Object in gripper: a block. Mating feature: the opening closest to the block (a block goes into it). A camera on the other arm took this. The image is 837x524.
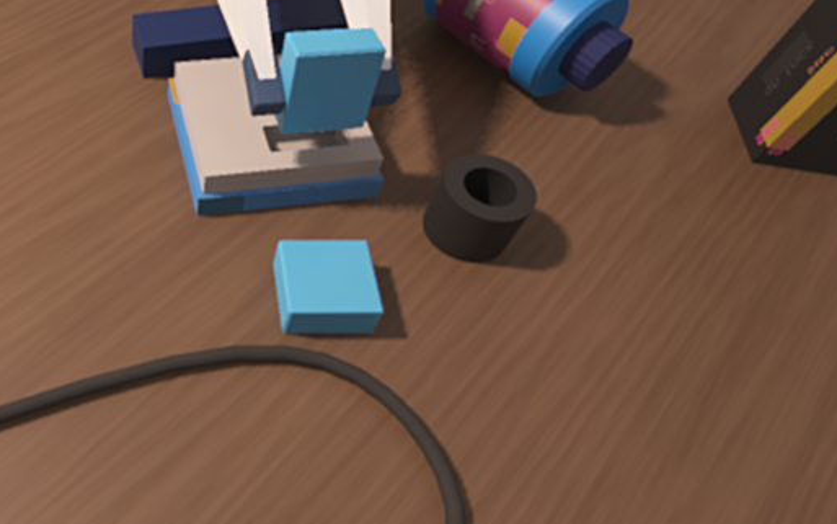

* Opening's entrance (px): [305, 135]
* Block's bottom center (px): [317, 120]
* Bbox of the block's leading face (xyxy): [274, 107, 360, 134]
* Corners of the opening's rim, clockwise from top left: [261, 126], [338, 119], [349, 144], [270, 152]
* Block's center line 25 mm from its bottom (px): [333, 52]
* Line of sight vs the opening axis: 48.9°
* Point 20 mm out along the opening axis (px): [317, 88]
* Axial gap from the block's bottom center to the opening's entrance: 12.1 mm
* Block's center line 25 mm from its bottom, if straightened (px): [334, 55]
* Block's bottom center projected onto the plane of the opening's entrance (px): [310, 147]
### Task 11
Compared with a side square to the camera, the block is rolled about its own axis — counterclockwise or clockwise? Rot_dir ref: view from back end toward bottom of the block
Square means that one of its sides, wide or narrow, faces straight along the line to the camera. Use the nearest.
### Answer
Counterclockwise
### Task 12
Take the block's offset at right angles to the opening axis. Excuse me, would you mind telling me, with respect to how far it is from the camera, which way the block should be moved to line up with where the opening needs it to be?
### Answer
Farther from the camera
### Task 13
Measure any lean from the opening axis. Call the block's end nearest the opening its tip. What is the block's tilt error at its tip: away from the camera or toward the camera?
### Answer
The tip is off by 3.8° toward the camera.
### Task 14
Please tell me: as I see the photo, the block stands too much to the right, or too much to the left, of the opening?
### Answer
Too much to the right
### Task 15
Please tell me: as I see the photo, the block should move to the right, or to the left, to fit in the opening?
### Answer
To the left
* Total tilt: 4.0°
